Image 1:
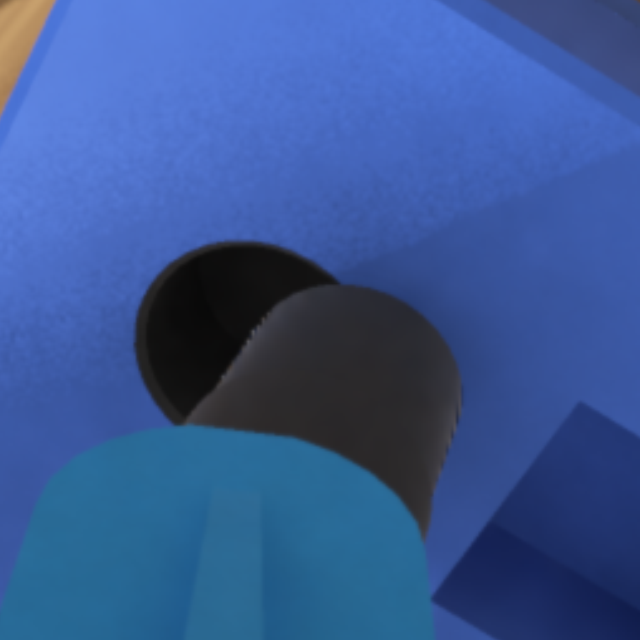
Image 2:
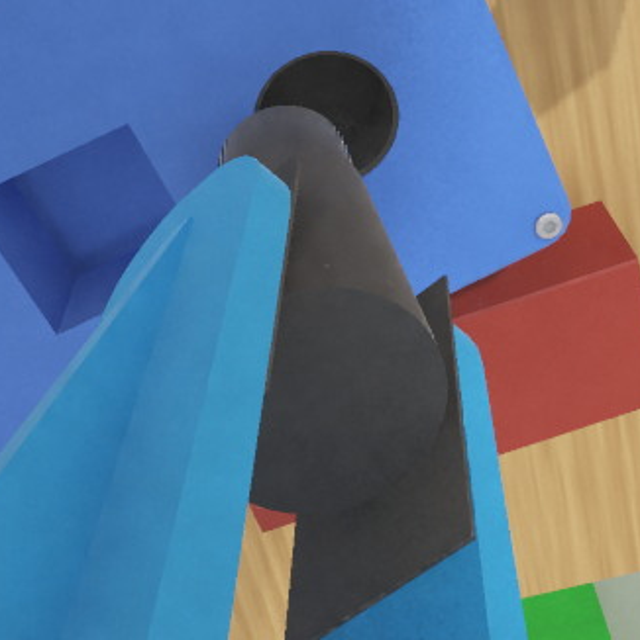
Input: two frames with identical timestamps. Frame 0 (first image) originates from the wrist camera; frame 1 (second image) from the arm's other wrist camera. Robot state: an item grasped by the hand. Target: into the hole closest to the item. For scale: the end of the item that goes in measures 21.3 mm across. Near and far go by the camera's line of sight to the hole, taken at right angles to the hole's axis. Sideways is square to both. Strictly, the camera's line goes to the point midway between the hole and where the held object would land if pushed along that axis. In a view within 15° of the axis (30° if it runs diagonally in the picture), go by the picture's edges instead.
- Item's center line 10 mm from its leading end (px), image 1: (328, 433)
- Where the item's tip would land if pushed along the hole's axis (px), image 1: (355, 378)
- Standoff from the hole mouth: 0.5 mm

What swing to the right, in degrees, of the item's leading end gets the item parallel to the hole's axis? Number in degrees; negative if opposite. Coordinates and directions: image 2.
1

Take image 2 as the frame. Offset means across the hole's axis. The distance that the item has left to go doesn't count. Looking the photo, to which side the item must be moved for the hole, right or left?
Right

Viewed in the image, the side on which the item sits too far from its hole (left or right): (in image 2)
Left
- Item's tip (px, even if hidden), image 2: (284, 165)

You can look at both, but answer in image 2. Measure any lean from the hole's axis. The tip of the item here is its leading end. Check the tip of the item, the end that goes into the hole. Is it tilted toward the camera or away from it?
Away from it

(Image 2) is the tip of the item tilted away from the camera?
yes
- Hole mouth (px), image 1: (253, 355)
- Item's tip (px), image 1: (354, 381)
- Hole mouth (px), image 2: (327, 120)
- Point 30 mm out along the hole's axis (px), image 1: (156, 524)

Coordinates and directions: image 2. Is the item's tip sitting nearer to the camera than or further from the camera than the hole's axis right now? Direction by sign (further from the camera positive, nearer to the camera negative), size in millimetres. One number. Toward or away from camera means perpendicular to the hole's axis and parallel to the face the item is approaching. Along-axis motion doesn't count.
6.1
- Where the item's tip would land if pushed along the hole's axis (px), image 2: (284, 163)
